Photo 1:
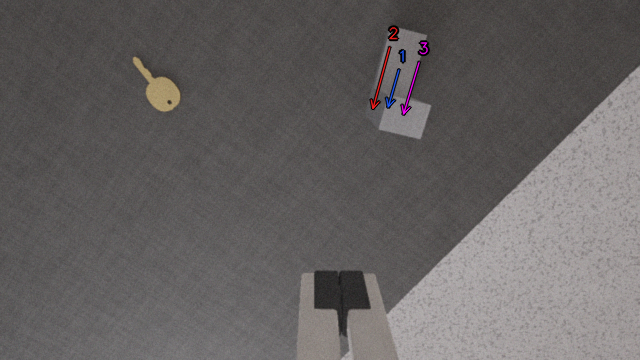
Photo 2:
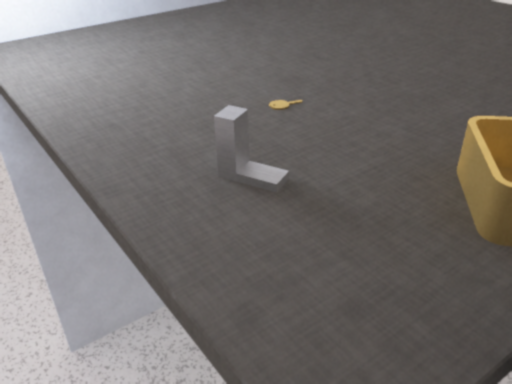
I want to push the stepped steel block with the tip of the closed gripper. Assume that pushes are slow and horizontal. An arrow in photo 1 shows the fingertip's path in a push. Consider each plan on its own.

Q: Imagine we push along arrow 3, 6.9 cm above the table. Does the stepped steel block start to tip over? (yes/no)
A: yes

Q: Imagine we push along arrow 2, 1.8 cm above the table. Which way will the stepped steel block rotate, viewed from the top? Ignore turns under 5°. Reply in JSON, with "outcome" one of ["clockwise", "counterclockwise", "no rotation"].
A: {"outcome": "counterclockwise"}
